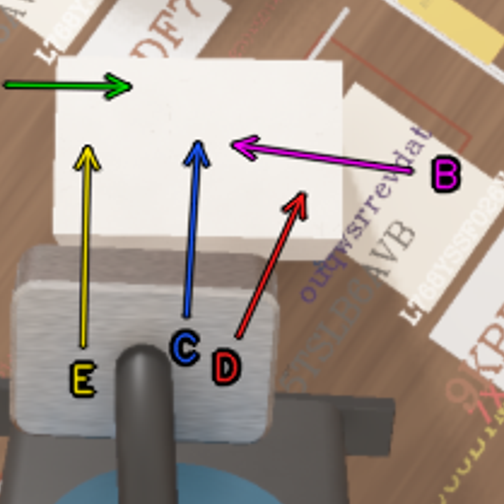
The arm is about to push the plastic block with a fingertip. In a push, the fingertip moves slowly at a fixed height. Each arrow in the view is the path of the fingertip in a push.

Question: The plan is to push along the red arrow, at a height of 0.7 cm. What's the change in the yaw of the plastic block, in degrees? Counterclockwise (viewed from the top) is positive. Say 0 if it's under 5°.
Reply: 25
